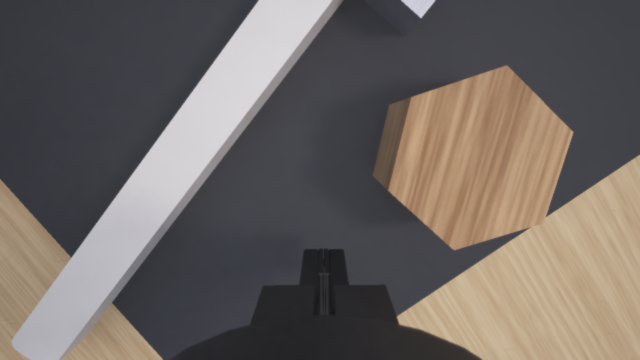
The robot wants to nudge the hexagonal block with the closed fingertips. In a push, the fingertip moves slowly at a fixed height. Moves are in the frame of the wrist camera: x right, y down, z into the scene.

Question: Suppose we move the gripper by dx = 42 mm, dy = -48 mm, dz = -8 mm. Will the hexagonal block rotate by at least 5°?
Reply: Yes.

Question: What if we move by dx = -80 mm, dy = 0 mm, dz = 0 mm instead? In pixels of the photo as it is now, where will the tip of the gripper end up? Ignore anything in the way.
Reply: (150, 268)

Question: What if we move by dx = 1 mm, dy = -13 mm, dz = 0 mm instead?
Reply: (325, 240)
